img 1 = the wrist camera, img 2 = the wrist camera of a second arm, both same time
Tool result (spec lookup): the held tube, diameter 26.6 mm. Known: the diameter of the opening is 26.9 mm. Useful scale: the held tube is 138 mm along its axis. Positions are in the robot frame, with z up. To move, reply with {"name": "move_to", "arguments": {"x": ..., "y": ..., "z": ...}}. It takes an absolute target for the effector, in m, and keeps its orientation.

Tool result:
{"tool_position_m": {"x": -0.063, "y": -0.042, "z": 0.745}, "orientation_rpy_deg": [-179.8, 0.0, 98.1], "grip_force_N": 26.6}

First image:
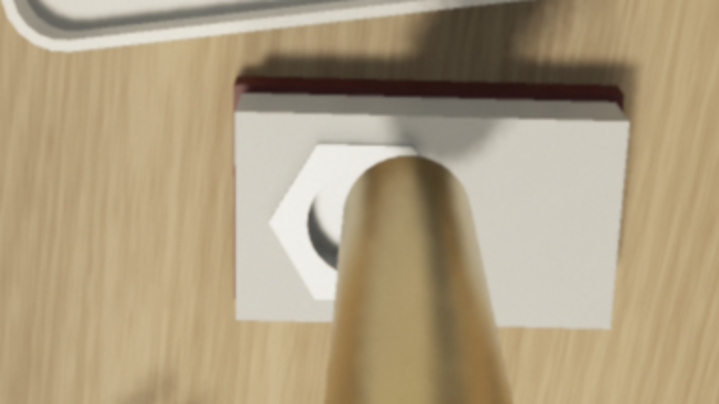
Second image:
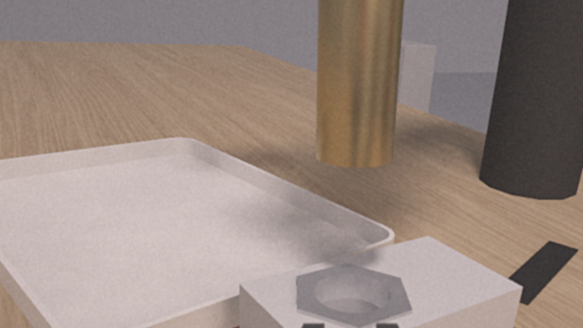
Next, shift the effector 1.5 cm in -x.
{"name": "move_to", "arguments": {"x": -0.078, "y": -0.042, "z": 0.745}}
